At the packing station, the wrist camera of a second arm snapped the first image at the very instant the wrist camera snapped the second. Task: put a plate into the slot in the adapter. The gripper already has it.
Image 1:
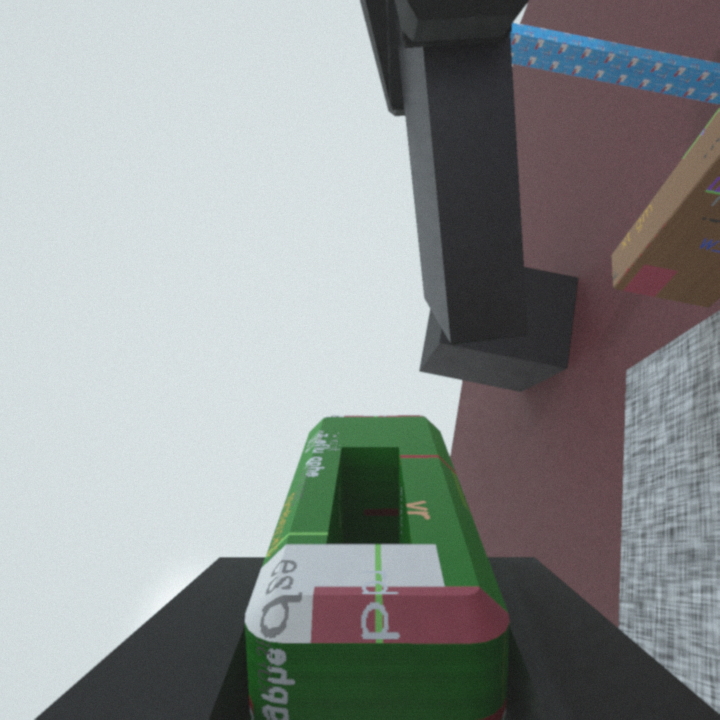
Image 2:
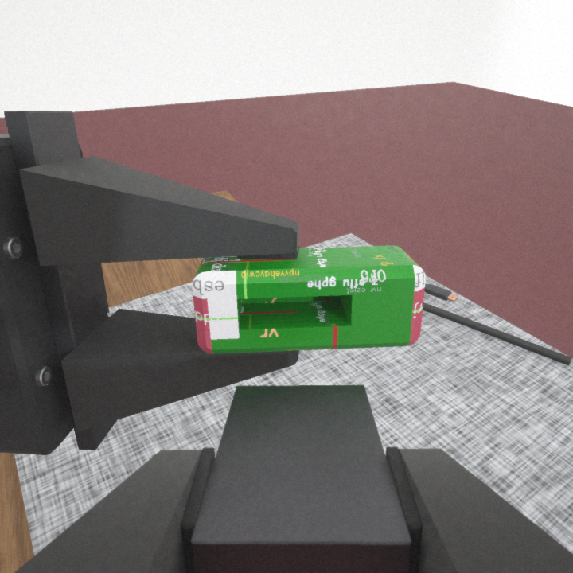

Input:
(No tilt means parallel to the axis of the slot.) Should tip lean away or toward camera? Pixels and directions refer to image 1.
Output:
toward
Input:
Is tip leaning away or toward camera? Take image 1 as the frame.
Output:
away
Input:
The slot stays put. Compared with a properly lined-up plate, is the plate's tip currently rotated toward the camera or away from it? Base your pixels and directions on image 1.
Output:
The tip is rotated 5° away from the camera.
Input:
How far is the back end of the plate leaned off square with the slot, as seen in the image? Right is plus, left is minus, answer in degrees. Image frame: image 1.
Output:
-6°
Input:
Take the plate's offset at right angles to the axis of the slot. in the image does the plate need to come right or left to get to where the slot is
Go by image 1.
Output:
left
